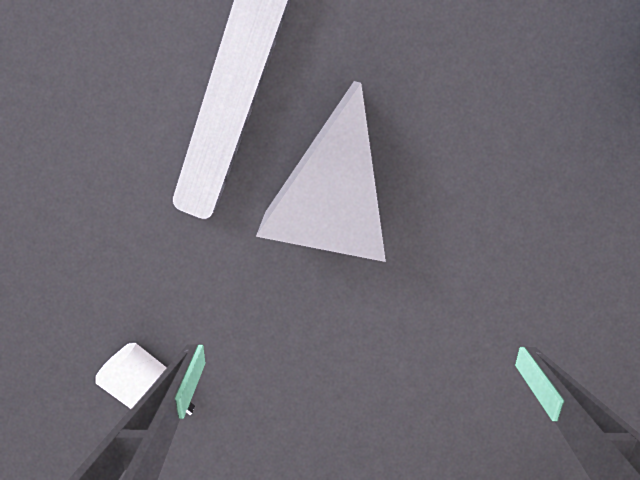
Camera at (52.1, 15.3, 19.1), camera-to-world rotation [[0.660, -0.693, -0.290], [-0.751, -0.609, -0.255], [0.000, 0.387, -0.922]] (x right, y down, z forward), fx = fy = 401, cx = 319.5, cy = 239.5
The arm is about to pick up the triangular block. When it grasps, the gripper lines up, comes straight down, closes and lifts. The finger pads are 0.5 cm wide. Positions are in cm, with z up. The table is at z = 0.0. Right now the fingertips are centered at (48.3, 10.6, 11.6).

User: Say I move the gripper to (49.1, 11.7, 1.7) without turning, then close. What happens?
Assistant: It's held firmly, and lifts cleanly.
